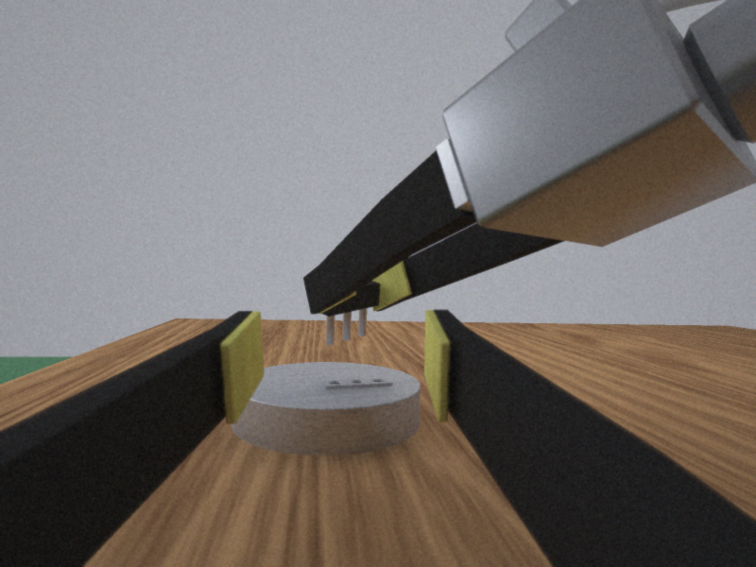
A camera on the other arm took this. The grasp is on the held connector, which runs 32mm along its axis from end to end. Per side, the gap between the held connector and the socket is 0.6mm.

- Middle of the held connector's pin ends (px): (346, 339)
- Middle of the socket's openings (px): (356, 381)
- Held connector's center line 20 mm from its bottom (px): (347, 305)
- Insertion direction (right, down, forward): [-0.03, 1.00, 0.03]
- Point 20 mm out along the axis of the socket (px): (357, 345)
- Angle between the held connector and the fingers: 57.6 degrees
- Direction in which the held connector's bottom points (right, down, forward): [-0.05, 0.97, 0.24]
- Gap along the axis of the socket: 20.6 mm
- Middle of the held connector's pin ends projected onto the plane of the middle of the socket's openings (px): (345, 374)
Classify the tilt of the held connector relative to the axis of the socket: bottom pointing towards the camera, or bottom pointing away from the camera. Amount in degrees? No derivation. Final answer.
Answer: Away, 11.9 degrees
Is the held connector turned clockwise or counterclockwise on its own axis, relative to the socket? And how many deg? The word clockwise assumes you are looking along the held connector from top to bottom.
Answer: Counterclockwise, 25.4 degrees
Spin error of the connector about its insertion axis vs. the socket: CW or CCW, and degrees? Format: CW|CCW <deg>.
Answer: CCW 25.4
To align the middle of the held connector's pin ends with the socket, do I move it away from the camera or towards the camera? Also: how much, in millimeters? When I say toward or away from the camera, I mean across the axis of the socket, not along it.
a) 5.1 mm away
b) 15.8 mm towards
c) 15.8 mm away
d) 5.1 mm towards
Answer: b
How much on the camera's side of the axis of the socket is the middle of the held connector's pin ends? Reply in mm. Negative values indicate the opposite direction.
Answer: -15.8
